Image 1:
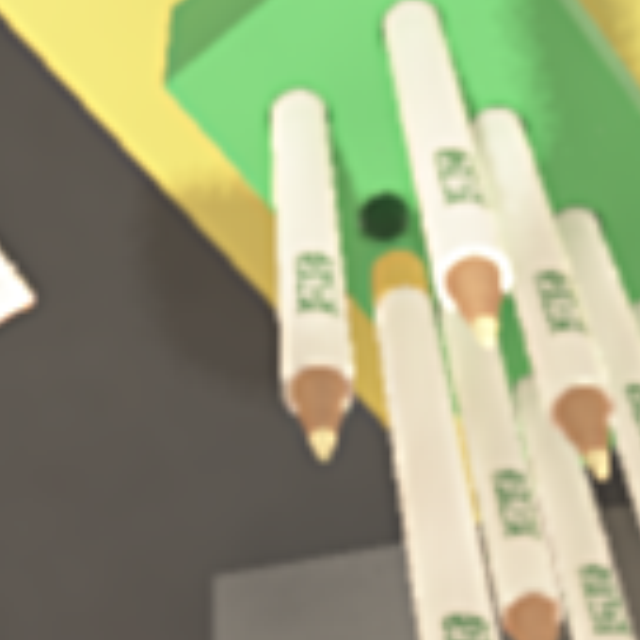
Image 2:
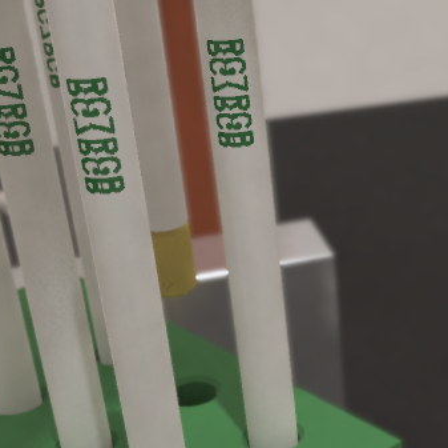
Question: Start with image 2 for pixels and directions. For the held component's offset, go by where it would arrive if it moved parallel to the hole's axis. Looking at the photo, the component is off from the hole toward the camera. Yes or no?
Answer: Yes
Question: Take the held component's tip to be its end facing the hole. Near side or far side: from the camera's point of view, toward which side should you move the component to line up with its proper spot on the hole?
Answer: Far side
